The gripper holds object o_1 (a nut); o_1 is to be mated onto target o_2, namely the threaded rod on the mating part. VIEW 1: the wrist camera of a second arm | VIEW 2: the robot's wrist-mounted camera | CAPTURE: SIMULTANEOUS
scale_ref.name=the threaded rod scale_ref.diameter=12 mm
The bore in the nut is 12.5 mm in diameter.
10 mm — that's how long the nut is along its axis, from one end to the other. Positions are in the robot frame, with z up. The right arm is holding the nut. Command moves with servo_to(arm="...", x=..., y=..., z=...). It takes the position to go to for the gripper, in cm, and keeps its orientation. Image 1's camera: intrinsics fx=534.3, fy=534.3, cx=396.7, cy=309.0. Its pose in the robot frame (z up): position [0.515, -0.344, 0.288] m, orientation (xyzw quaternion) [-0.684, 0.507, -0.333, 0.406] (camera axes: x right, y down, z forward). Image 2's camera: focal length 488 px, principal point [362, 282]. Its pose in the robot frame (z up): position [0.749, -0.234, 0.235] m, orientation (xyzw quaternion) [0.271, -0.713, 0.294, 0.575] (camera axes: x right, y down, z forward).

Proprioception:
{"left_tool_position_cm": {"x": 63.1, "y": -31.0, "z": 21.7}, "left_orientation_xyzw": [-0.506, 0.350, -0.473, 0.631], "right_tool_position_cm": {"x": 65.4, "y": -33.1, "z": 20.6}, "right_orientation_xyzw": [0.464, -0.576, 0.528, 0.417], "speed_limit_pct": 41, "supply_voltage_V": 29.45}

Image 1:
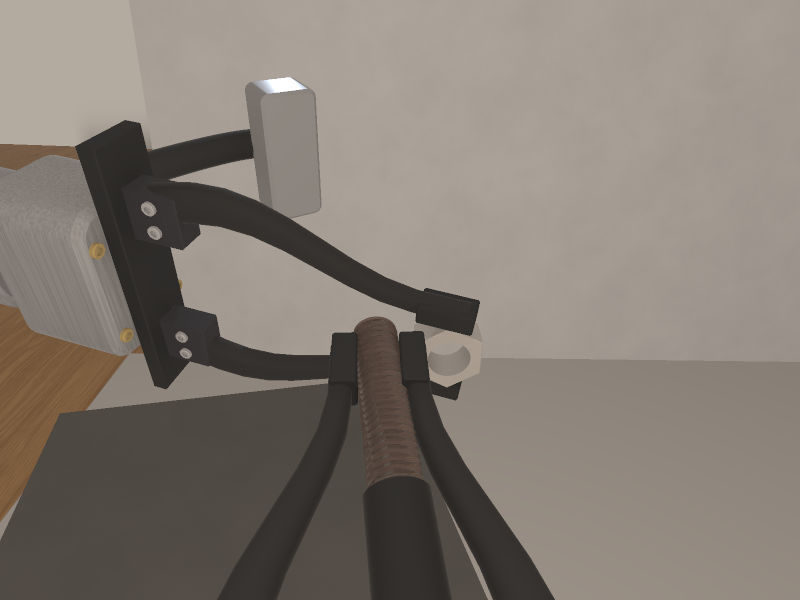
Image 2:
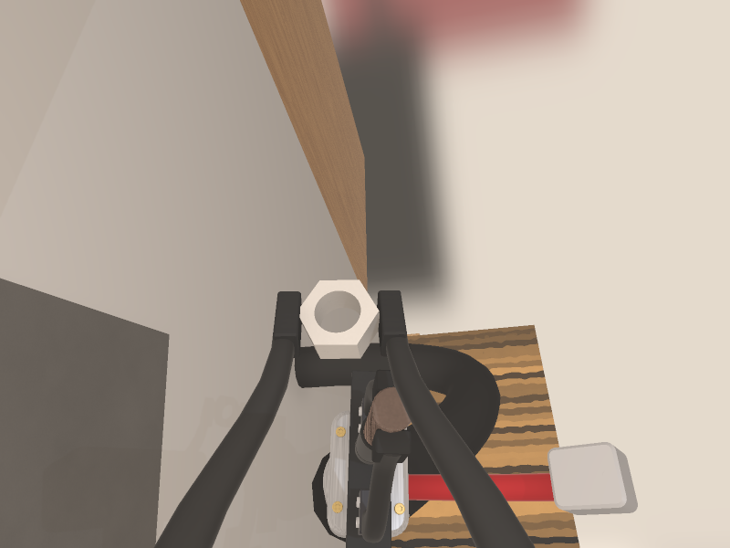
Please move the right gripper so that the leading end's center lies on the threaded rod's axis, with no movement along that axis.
servo_to(arm="right", x=64.2, y=-31.1, z=21.9)
